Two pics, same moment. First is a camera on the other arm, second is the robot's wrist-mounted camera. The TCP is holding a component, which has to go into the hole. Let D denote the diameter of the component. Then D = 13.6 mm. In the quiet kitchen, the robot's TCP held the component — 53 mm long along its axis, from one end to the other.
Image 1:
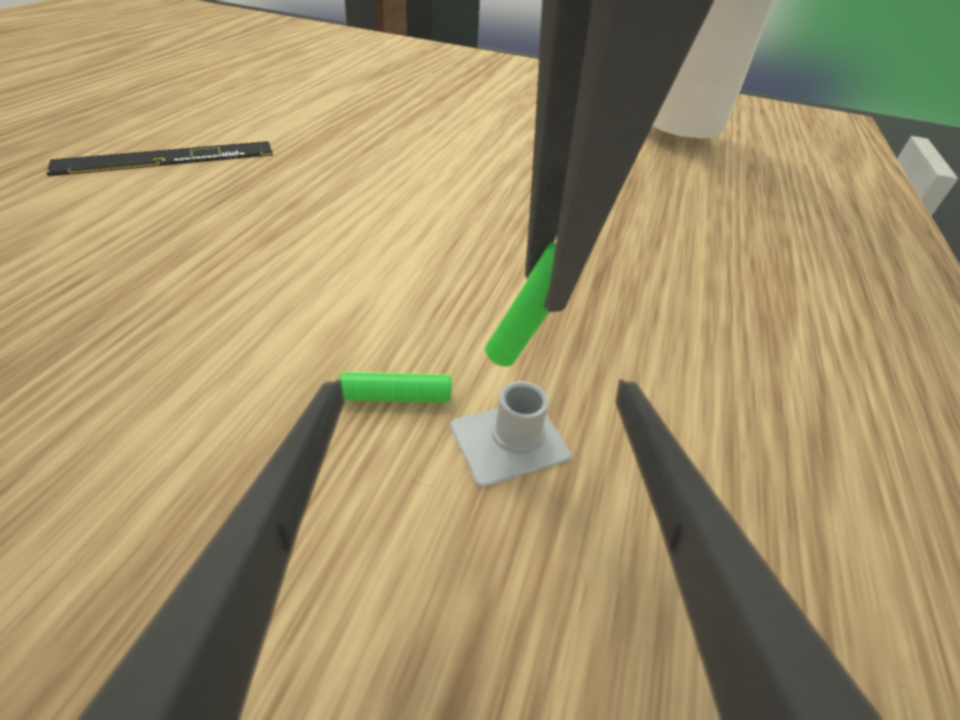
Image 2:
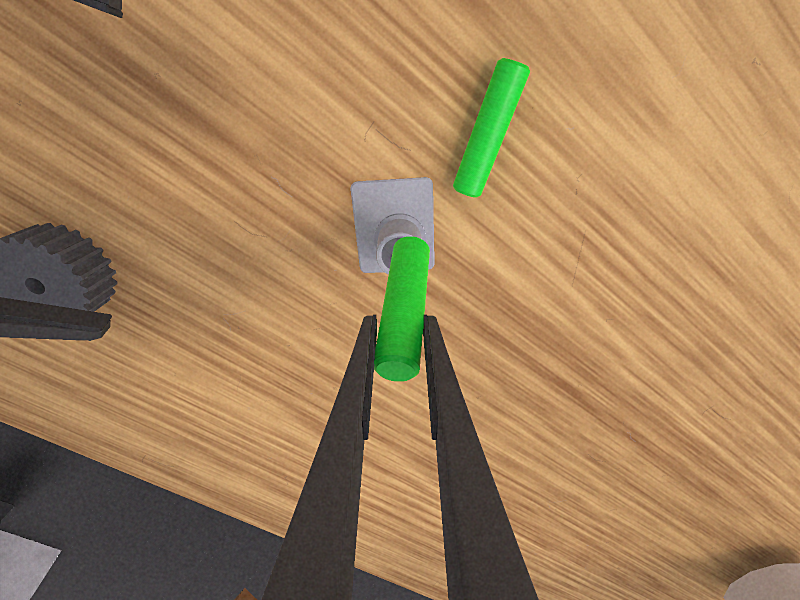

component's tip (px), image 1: (498, 356)
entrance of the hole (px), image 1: (524, 398)
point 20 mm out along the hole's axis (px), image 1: (530, 365)
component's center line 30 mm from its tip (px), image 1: (534, 301)
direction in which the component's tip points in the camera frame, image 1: [-0.43, 0.66, 0.61]
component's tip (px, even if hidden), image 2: (411, 248)
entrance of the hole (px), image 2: (399, 256)
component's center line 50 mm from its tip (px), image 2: (396, 363)
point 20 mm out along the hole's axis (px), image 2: (399, 275)
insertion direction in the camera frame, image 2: [0.00, -0.48, 0.88]
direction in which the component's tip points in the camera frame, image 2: [0.11, -0.75, 0.65]
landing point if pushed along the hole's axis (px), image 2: (410, 227)
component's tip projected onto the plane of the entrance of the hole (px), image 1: (493, 396)
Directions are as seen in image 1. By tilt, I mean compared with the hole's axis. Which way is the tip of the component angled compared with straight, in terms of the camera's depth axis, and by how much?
Toward the camera, 4.0°
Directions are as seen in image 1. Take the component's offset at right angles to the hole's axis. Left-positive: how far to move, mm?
-13.5 mm
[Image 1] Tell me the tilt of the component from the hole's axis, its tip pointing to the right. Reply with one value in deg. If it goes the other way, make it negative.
-20.9
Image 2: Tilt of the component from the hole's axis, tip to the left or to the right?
right
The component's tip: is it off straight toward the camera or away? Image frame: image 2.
Toward, by 20.2°.
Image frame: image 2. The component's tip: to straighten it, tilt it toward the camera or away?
Away, by 20.2°.
